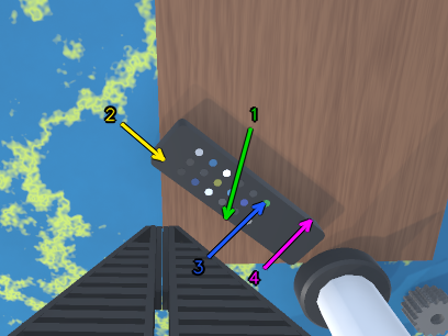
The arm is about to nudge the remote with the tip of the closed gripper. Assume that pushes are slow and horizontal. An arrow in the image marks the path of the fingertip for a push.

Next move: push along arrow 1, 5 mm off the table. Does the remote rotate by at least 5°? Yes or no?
Yes
